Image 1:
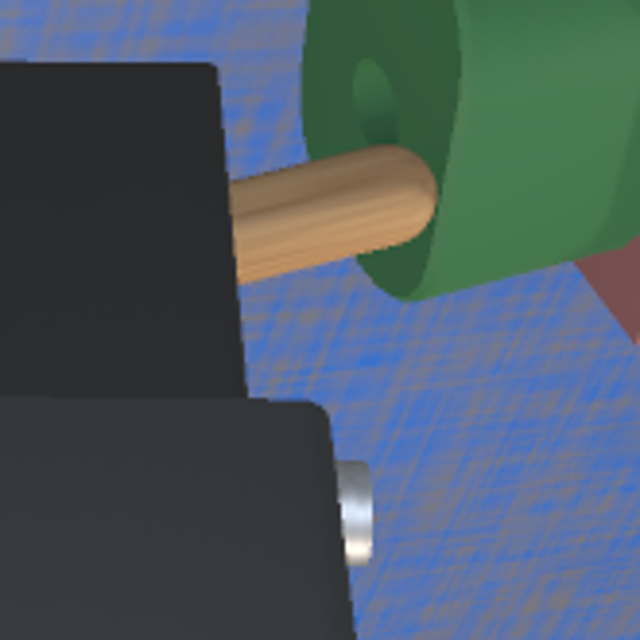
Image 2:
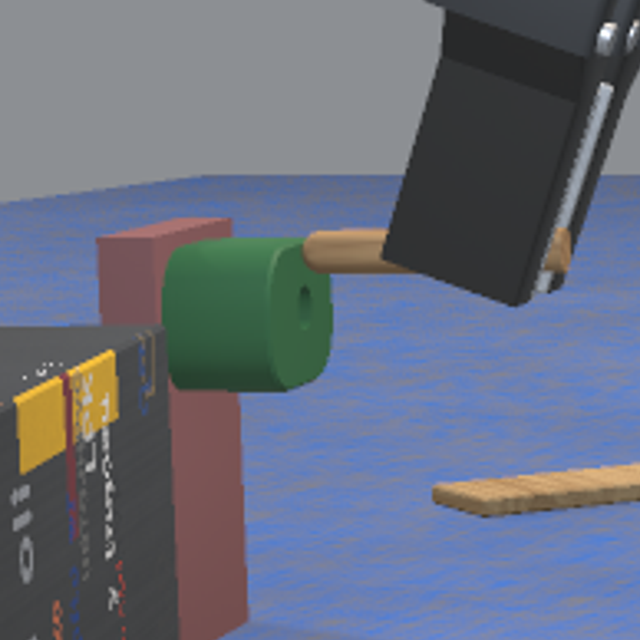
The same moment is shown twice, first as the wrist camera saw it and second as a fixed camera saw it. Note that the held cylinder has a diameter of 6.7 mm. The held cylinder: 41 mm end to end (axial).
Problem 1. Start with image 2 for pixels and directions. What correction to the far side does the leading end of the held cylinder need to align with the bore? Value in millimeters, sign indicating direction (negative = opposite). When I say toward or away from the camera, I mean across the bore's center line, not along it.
1.2
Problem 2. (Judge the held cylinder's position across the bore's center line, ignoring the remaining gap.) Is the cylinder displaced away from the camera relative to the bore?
No
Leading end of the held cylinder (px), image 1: [430, 183]
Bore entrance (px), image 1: [375, 108]
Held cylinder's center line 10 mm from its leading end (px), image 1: [293, 218]
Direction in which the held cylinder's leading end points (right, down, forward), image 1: [0.94, -0.24, 0.23]
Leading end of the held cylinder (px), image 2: [302, 252]
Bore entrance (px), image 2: [305, 308]
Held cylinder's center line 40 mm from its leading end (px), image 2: [556, 249]
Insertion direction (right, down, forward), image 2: [-0.96, -0.01, 0.29]
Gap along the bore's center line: 0.2 mm
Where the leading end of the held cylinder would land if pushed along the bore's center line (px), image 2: [302, 252]
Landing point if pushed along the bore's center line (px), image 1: [432, 183]
